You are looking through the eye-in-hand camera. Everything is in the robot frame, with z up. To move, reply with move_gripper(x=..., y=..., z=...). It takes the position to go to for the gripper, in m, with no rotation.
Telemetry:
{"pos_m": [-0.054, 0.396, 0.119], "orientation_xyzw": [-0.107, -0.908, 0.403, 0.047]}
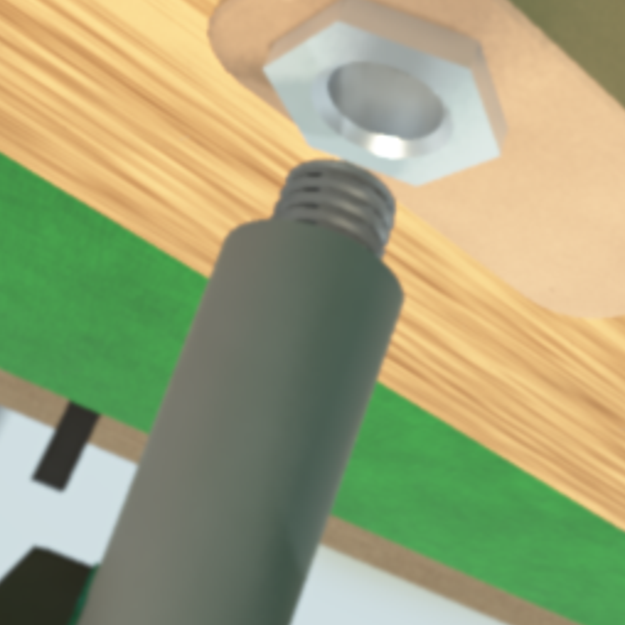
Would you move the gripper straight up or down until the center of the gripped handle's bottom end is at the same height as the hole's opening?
move_gripper(x=-0.054, y=0.396, z=0.109)
